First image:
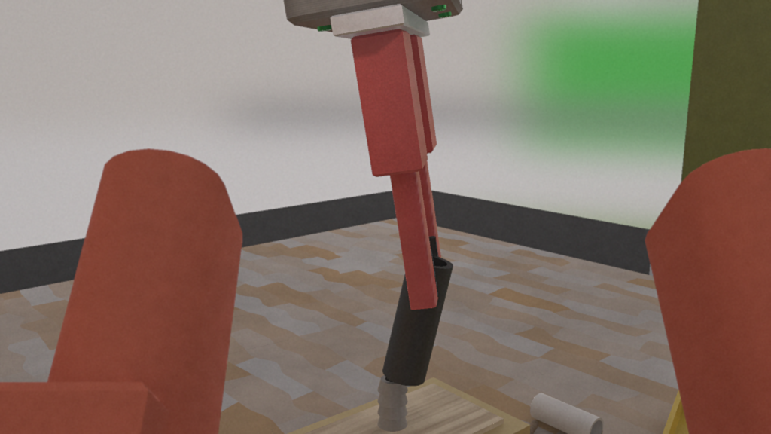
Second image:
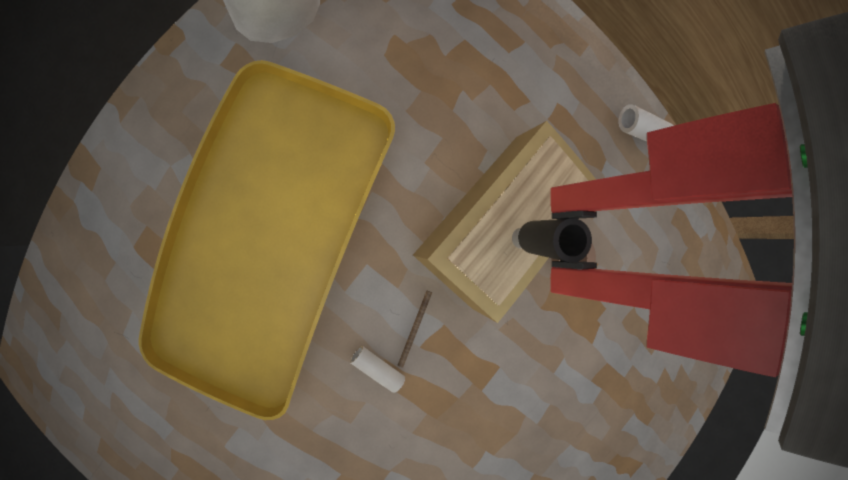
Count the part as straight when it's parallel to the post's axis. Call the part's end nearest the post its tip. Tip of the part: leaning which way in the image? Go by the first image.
Left
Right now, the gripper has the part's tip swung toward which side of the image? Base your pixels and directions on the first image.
Left
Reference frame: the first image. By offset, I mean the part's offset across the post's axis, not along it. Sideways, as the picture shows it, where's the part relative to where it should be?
Too far right
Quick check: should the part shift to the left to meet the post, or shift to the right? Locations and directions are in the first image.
It should shift to the left.
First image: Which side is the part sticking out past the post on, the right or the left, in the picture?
right
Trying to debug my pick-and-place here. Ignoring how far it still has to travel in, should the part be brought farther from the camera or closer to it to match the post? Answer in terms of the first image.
Farther
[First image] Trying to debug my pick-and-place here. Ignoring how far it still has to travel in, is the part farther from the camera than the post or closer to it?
Closer
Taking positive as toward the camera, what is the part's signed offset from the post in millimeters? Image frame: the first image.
+1.2 mm
